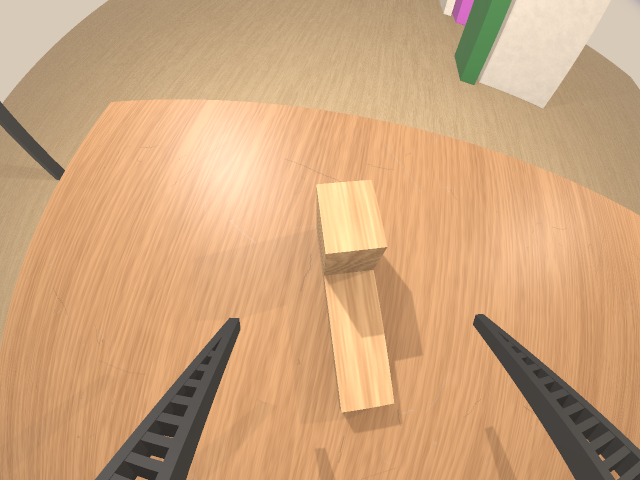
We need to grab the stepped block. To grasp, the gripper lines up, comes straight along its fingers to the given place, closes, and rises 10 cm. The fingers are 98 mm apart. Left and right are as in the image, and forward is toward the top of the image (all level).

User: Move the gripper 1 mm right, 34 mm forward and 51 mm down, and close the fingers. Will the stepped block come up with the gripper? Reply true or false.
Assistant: true

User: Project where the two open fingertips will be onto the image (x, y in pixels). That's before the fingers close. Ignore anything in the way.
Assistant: [266, 276] and [427, 277]

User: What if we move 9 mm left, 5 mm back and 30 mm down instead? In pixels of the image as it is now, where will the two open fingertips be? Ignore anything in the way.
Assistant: [237, 338] and [431, 338]
